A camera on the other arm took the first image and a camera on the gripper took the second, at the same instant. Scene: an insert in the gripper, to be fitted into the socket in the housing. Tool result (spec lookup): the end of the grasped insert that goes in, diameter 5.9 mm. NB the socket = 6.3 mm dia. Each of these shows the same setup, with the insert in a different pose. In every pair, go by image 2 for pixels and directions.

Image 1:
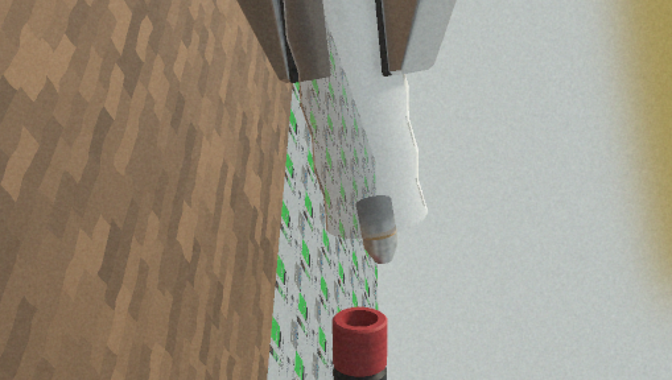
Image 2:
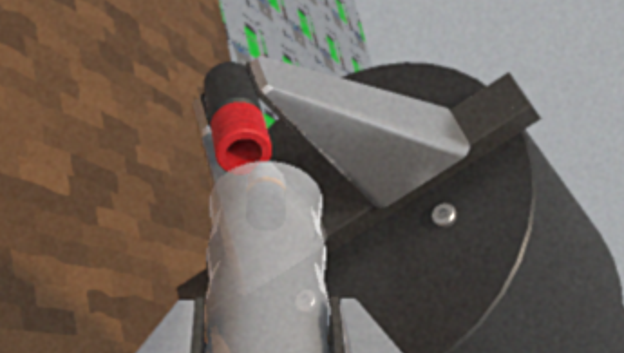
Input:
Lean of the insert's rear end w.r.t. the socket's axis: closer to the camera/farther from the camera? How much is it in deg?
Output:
Farther, 5 degrees
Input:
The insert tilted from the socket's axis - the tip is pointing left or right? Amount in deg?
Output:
Right, 9 degrees
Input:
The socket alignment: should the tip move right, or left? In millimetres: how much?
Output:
Left, 2.8 mm
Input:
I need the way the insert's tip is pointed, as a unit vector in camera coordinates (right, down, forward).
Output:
[0.00, -0.62, 0.79]

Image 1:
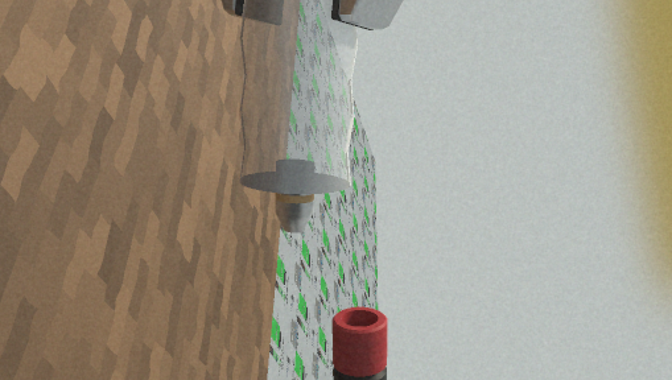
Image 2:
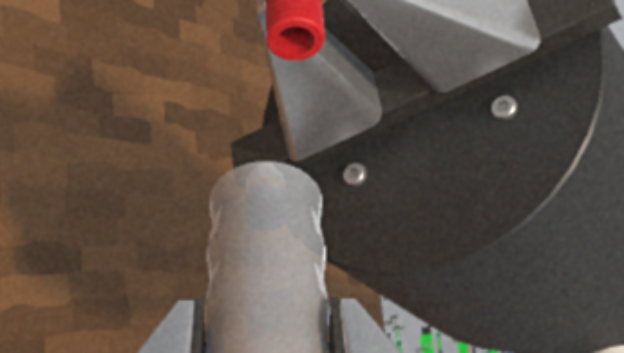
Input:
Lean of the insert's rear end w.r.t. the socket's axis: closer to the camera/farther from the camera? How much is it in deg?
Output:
Closer, 6 degrees
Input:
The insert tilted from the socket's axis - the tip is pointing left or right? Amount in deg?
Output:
0 degrees
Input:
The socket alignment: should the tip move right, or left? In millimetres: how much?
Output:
Right, 5.5 mm
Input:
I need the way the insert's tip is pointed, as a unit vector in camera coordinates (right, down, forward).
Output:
[0.00, -0.62, 0.79]

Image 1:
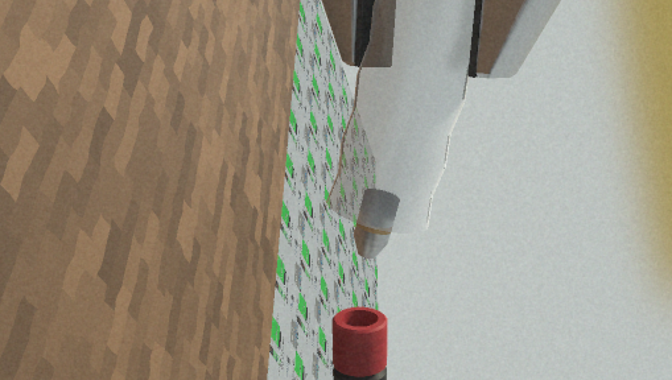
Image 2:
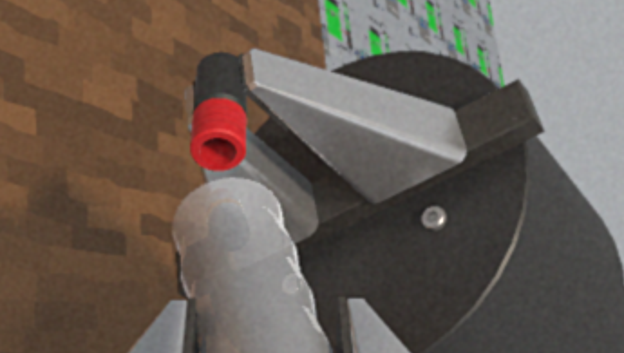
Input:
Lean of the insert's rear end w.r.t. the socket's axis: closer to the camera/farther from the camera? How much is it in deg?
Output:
Closer, 9 degrees
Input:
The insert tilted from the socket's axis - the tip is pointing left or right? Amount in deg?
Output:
Left, 10 degrees
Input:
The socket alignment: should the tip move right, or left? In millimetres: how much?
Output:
Left, 0.6 mm
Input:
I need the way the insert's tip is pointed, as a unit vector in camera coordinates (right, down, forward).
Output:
[-0.19, -0.48, 0.86]

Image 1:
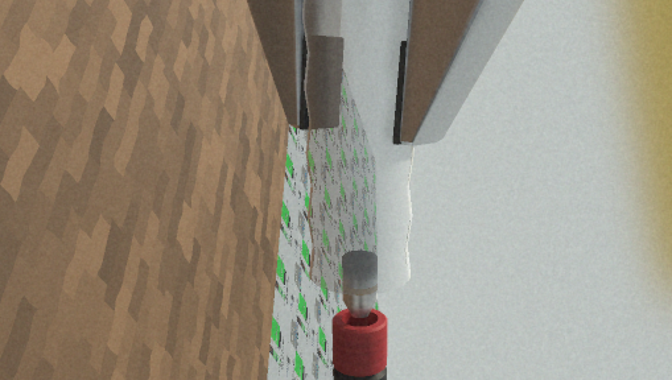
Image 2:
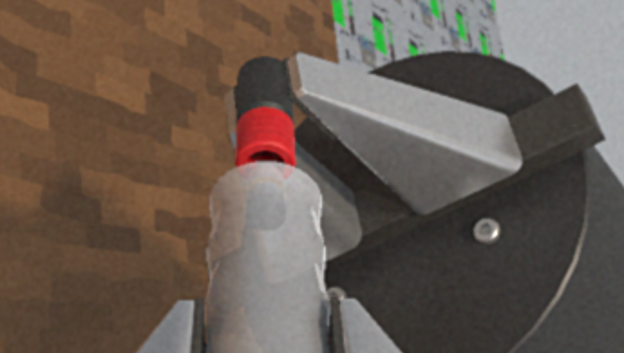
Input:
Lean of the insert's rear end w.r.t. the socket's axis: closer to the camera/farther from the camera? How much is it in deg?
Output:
0 degrees
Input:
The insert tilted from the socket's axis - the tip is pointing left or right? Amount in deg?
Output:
0 degrees
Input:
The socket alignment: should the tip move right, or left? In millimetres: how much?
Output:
0.0 mm
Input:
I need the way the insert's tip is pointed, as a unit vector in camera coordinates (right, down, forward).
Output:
[0.00, -0.62, 0.79]

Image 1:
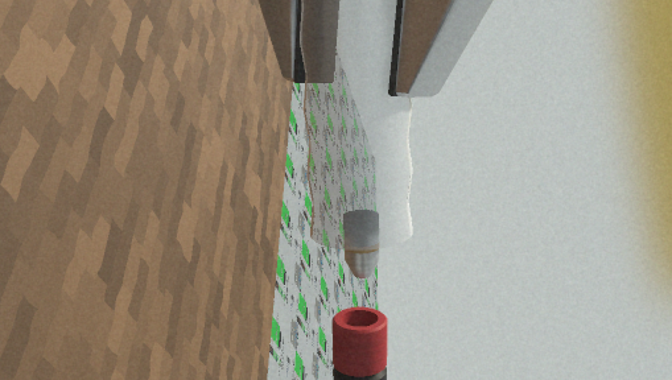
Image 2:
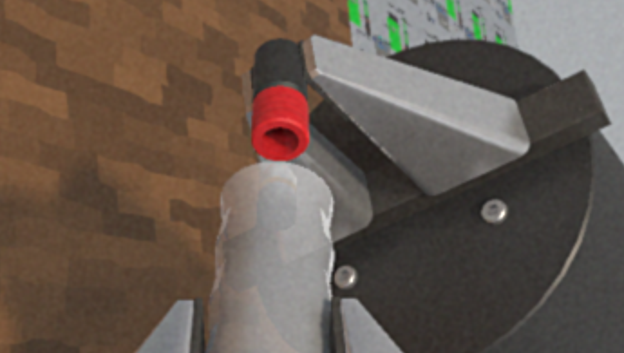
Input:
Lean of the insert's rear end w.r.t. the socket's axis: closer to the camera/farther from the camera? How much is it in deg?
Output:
0 degrees
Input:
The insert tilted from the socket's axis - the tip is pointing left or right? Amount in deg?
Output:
Right, 2 degrees
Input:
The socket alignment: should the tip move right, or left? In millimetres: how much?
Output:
Right, 0.2 mm
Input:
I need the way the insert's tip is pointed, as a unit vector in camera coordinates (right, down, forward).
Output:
[0.06, -0.62, 0.78]

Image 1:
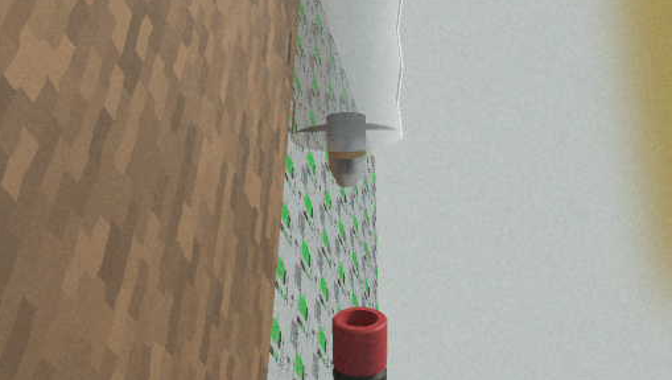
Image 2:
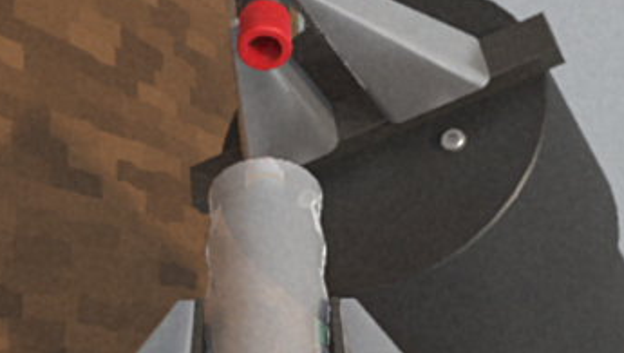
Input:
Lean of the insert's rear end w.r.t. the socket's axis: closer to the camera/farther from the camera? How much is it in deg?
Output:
Farther, 2 degrees
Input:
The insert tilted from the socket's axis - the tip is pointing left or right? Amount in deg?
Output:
0 degrees
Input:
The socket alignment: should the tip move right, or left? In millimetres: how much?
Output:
Right, 0.1 mm
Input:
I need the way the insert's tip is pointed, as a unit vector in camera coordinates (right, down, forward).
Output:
[0.00, -0.65, 0.76]
